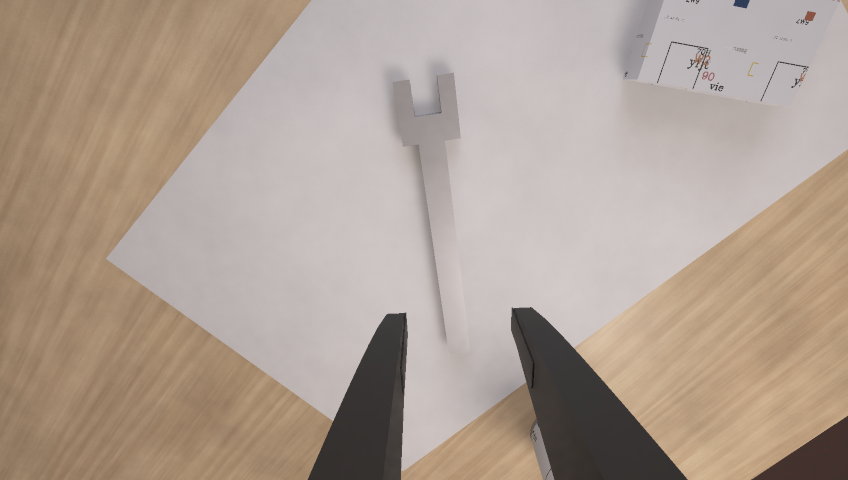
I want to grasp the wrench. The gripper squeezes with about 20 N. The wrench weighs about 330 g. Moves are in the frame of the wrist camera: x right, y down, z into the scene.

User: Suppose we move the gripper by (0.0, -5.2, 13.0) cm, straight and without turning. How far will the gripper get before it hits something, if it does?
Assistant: About 13.4 cm

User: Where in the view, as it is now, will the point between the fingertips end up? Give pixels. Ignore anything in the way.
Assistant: (443, 216)
